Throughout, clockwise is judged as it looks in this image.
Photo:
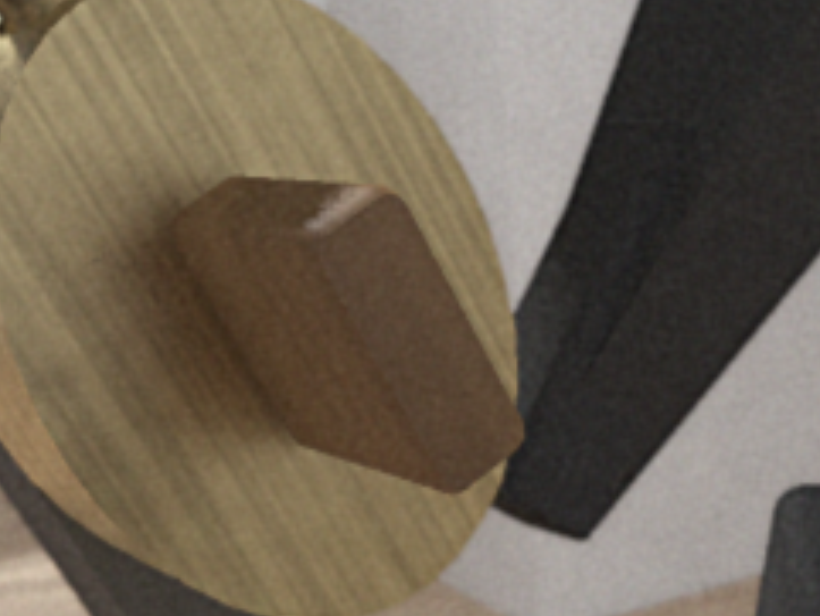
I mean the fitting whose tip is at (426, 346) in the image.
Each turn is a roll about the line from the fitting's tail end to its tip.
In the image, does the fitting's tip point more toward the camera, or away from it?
Toward
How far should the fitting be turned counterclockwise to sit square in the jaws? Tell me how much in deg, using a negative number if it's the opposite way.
+29
